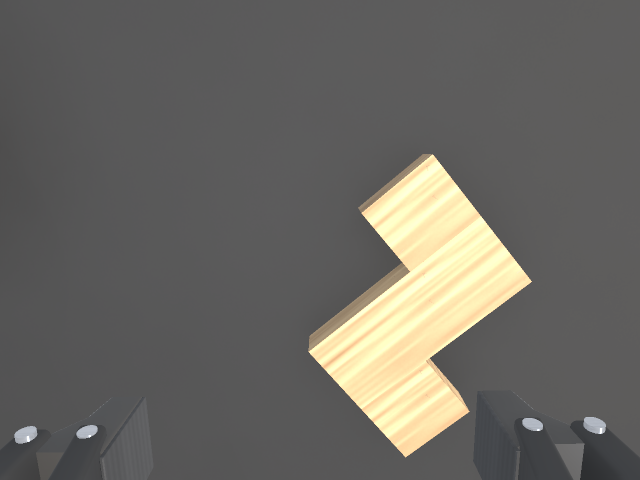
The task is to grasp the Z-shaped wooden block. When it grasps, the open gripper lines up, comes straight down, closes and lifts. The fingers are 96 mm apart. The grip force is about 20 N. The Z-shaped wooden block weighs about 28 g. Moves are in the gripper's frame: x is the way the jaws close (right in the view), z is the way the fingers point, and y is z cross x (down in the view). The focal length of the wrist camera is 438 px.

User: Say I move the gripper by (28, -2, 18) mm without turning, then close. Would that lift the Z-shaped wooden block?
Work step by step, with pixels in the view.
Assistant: Open fingertips: (252, 392) and (540, 387)
Their height above the table: 21 mm
Way in: clear.
Between the pads: nothing. They close 8 mm short of it.
Answer: No.
